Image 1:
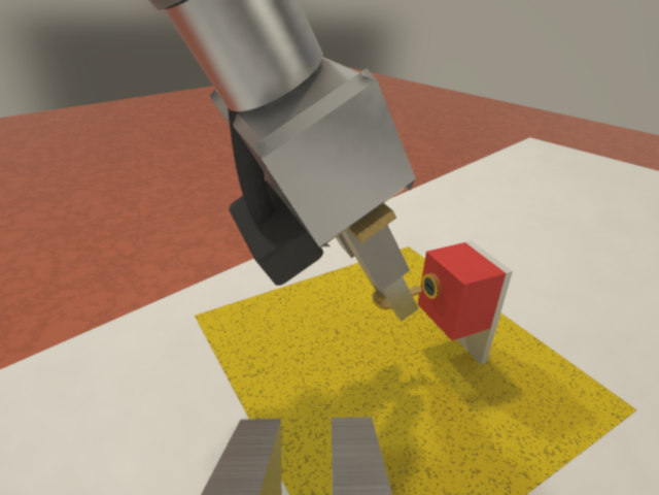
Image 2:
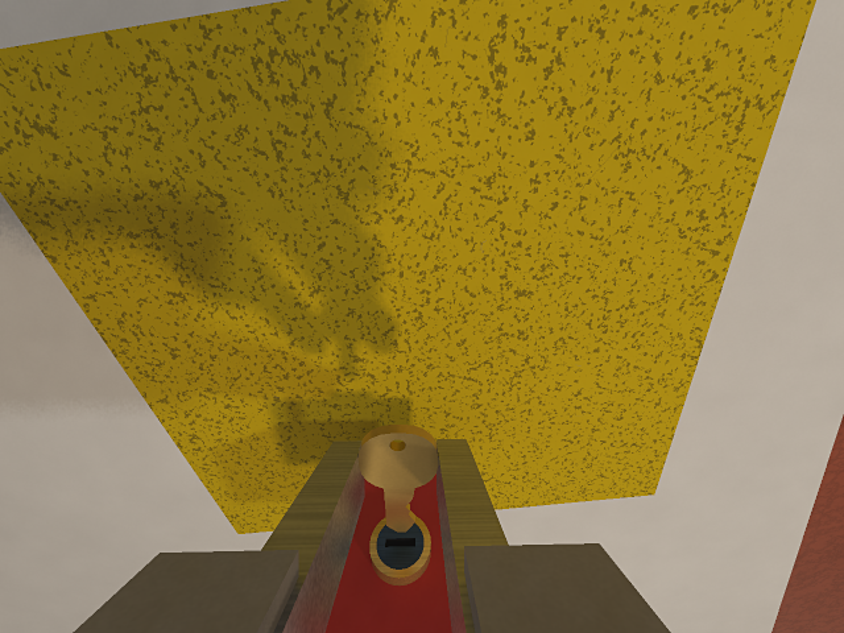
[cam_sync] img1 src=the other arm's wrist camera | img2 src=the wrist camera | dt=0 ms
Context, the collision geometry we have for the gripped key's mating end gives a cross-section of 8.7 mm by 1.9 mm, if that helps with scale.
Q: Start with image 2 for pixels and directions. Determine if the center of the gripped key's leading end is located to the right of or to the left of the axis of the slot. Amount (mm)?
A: right, 0.7 mm

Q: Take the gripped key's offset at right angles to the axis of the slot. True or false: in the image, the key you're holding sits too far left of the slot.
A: False

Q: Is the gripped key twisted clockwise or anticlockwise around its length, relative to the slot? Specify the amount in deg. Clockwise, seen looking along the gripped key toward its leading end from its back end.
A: 0°

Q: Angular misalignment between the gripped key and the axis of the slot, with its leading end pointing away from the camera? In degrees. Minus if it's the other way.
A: -2

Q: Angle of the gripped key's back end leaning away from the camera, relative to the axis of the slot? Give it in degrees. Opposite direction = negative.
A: +2
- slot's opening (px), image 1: (429, 286)
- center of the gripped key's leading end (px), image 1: (421, 288)
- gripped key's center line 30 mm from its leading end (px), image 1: (386, 298)
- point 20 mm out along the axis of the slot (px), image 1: (406, 292)
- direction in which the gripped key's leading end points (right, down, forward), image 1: [0.91, -0.23, 0.34]
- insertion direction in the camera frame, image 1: [0.91, -0.20, 0.37]
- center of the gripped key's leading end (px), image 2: (401, 528)
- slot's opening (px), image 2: (400, 542)
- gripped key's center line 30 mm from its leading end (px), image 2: (398, 457)
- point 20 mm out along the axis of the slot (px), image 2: (397, 502)
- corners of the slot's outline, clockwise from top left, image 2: (385, 538), (415, 538), (415, 546), (385, 547)
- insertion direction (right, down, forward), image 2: [0.00, 0.88, 0.48]
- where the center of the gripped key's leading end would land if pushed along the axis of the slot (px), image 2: (402, 541)
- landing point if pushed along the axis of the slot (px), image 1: (428, 286)
